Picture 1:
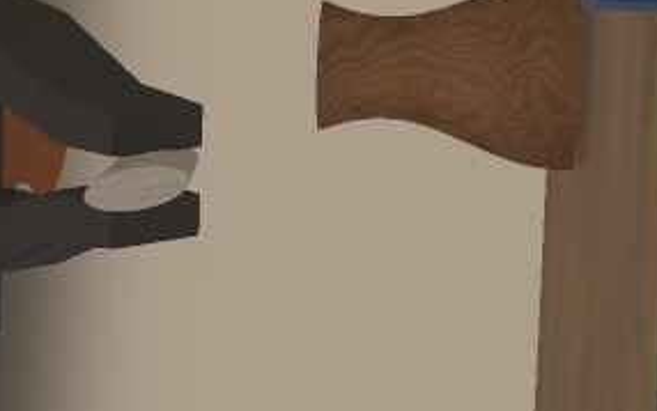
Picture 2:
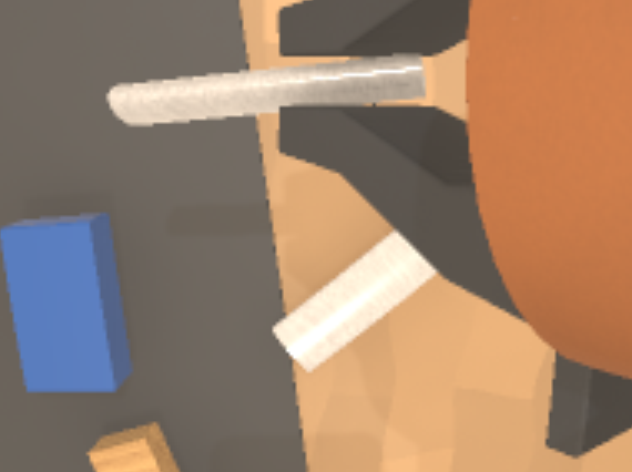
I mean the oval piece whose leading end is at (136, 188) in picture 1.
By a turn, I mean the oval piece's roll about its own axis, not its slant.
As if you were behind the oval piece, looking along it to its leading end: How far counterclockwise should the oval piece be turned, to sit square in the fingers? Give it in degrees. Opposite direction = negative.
+12
